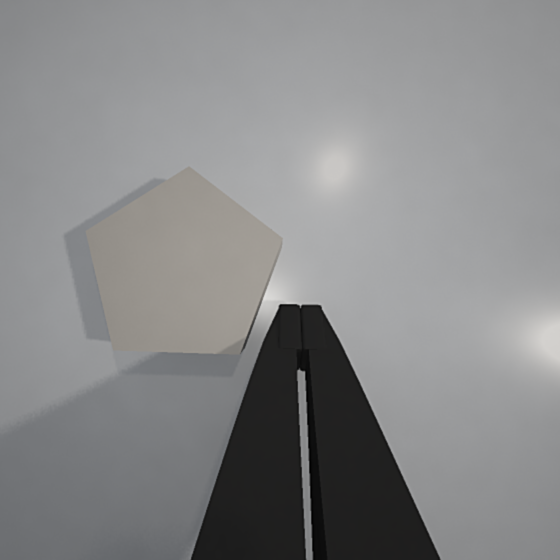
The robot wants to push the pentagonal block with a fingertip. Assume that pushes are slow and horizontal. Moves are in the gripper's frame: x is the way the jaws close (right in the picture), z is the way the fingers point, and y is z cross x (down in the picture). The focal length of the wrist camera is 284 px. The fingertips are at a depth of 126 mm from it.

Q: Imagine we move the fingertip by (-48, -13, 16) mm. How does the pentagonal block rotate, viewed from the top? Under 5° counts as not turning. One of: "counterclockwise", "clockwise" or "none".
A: none

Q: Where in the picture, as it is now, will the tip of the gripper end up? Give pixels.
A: (193, 267)

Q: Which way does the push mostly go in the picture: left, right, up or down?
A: left

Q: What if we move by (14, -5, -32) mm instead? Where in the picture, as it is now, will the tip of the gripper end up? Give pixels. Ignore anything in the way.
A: (342, 381)
